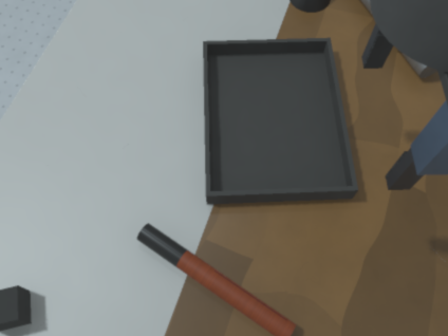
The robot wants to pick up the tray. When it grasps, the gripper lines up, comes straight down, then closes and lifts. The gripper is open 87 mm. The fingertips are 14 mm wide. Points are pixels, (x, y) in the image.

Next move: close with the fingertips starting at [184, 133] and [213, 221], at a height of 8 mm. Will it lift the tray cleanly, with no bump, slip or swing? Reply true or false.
false
